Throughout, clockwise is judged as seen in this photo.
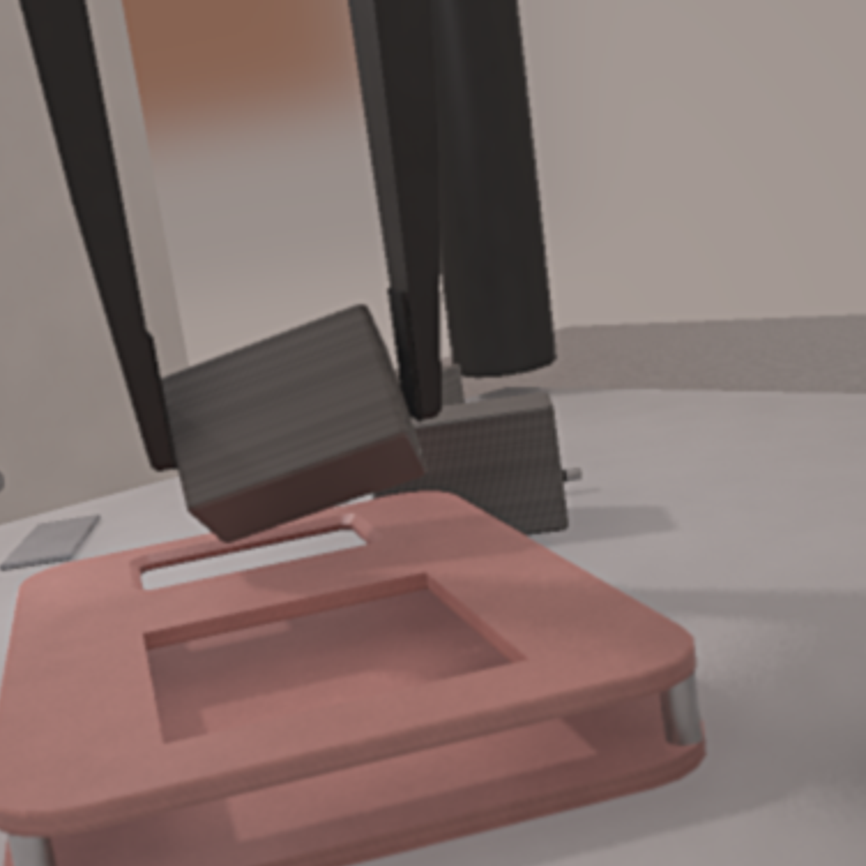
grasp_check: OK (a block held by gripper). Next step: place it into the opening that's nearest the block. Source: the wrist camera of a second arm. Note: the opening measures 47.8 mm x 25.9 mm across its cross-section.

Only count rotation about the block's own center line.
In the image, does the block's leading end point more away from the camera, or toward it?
toward

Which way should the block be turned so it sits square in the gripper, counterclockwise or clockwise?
clockwise

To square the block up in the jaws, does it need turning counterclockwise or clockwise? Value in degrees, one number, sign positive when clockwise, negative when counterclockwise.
19
